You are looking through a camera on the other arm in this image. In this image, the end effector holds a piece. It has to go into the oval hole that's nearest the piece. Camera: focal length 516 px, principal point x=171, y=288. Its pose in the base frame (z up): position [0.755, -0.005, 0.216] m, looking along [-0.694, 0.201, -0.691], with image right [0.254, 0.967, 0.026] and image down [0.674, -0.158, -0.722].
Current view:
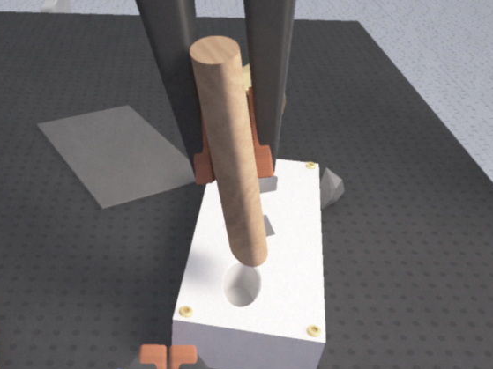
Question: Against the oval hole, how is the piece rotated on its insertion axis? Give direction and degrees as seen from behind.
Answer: Anticlockwise 20.3°
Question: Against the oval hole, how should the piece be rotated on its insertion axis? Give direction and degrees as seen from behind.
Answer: Clockwise 20.3°
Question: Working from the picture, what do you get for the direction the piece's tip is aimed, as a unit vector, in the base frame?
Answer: [0.10, 0.24, -0.97]
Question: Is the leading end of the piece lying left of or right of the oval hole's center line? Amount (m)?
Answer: 0.000 m
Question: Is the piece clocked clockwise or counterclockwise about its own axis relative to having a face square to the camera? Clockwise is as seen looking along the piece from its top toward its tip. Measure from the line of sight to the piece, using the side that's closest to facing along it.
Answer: counterclockwise
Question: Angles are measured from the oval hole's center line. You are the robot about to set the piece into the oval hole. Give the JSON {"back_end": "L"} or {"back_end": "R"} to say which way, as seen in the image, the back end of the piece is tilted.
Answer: {"back_end": "L"}
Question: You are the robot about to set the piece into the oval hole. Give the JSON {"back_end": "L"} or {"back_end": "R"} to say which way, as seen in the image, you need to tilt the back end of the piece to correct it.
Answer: {"back_end": "R"}
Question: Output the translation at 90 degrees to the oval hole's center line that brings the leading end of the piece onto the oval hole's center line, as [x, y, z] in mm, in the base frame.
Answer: [0.4, -0.5, 0.0]
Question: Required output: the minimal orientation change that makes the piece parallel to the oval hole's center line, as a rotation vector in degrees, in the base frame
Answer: [-14, 6, 0]
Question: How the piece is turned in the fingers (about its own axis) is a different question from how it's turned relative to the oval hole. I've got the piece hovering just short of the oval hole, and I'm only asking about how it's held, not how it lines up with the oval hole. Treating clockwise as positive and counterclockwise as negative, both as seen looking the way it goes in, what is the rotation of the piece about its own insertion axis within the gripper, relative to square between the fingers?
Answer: -20.4°
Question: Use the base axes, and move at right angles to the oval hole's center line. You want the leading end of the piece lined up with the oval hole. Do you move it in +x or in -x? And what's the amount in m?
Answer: 0.000 m
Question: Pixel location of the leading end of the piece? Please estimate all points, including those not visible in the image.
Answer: x=248, y=246
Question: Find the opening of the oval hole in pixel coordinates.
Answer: x=241, y=282
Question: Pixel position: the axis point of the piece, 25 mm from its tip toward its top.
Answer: x=240, y=203
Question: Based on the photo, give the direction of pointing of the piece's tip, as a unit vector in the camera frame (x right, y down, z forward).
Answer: [0.23, 0.73, 0.65]
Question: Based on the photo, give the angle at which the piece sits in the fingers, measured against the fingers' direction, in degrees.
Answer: 23.9
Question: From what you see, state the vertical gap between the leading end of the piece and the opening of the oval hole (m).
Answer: 0.024
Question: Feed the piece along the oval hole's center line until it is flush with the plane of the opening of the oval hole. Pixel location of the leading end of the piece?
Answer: x=242, y=281
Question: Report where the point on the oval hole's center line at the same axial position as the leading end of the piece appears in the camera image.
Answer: x=247, y=246
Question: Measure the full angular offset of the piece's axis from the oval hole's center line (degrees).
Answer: 15.0
